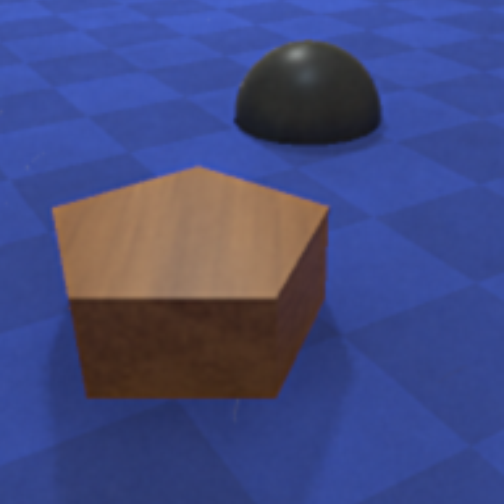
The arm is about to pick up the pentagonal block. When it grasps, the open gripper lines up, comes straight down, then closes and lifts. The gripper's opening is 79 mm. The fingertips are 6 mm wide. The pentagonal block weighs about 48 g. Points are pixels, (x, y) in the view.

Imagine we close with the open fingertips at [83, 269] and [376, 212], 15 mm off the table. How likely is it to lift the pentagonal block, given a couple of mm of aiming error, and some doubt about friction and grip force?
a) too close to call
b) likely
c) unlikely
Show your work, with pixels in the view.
Way in: a finger hits the pentagonal block at [57, 227].
Answer: c
